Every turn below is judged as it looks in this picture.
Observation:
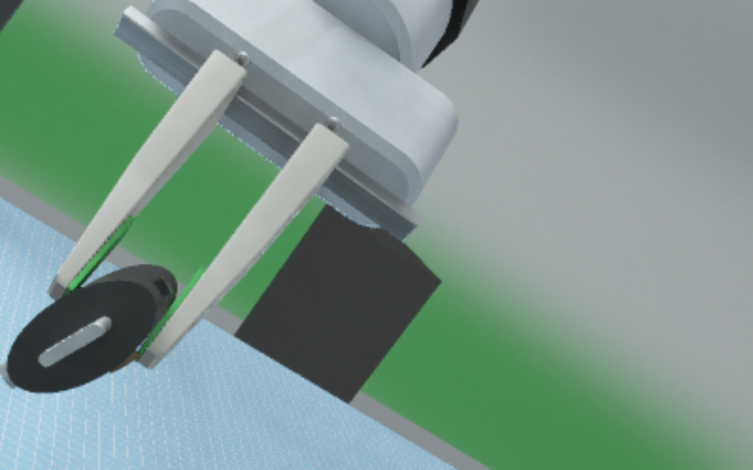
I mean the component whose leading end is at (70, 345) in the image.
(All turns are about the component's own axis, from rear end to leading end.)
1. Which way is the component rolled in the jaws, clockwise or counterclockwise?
clockwise

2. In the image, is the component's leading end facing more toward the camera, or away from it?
toward

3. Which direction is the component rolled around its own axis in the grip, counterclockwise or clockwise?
clockwise
